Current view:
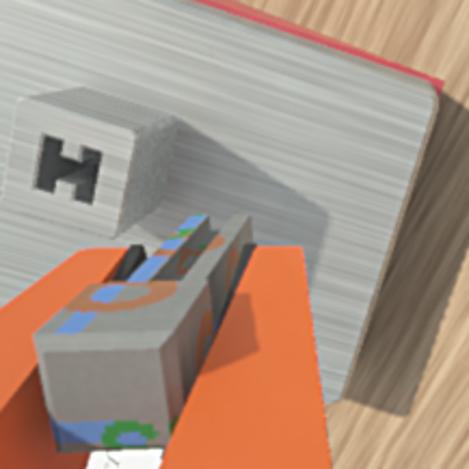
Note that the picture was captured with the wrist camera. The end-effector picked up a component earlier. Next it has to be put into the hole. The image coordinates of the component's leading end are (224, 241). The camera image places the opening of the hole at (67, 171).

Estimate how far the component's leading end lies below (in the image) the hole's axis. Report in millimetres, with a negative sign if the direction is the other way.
7.6
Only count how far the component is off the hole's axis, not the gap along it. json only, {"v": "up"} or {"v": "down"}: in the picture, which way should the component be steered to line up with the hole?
{"v": "up"}
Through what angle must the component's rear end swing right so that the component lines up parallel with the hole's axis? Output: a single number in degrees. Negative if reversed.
-1
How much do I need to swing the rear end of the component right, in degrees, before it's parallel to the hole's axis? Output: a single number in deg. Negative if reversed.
-1
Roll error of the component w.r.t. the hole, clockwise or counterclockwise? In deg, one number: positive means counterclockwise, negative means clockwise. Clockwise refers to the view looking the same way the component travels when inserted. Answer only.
19
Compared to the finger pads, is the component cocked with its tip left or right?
Left
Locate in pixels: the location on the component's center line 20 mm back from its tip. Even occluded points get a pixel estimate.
(184, 296)
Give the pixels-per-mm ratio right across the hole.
7.3
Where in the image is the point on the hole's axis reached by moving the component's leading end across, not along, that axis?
(32, 186)
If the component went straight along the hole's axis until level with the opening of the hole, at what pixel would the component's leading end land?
(241, 221)
